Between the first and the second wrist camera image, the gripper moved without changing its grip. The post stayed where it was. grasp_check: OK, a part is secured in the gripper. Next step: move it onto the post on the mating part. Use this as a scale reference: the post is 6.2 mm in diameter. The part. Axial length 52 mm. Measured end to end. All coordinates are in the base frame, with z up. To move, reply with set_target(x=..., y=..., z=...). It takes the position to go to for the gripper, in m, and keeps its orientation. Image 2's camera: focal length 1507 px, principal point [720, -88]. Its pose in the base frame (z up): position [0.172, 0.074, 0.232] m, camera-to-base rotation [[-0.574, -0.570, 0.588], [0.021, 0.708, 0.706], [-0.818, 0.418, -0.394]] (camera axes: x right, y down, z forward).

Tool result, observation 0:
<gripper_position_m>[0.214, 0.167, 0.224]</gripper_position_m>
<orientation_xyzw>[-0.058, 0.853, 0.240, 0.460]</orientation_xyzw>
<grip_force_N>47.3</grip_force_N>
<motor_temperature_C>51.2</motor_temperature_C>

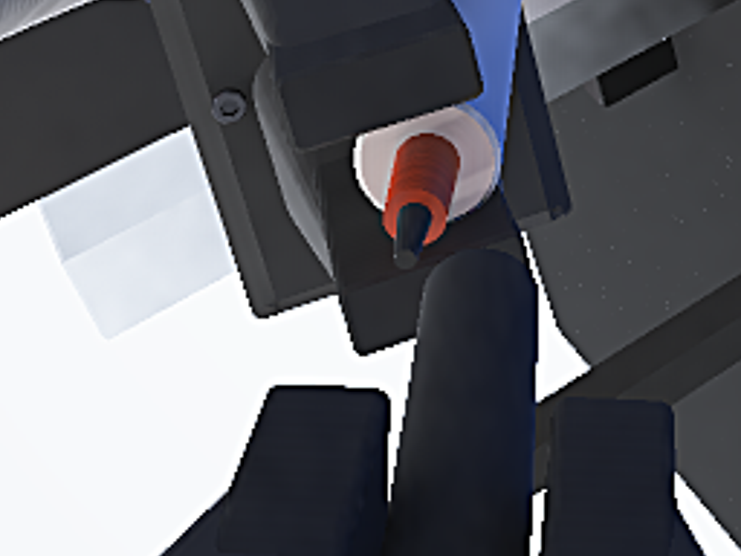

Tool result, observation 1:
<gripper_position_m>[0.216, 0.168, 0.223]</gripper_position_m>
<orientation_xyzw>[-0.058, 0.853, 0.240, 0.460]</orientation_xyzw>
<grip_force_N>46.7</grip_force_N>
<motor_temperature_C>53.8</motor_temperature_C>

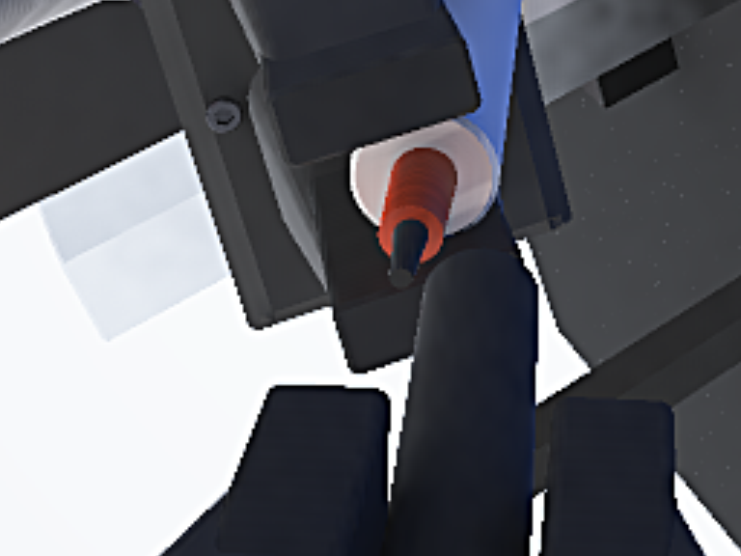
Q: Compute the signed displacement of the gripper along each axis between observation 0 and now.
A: [0.002, 0.001, -0.001]
